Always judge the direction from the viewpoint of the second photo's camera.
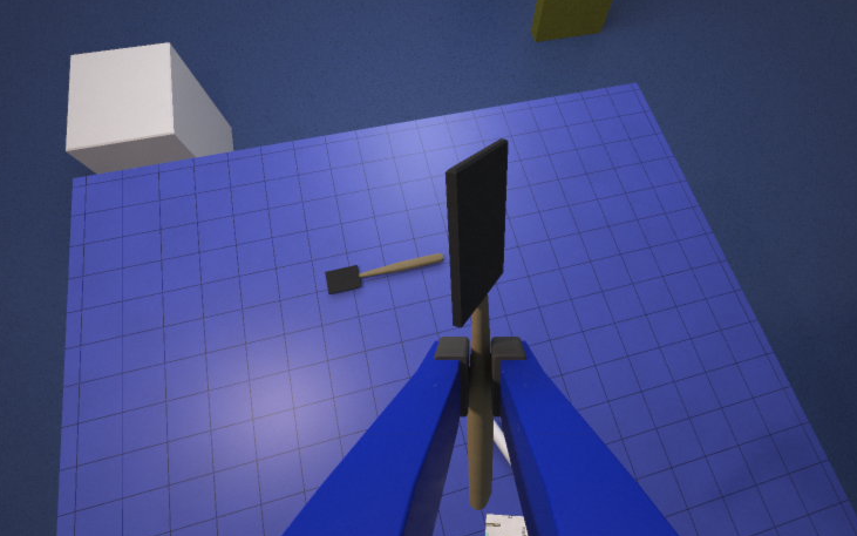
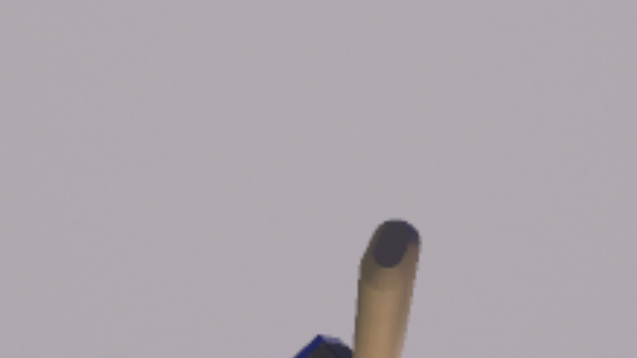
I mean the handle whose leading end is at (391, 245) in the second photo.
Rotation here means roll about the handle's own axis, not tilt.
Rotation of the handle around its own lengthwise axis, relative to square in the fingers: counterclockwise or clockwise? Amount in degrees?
counterclockwise, 23 degrees
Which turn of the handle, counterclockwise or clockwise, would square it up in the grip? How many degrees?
clockwise, 23 degrees
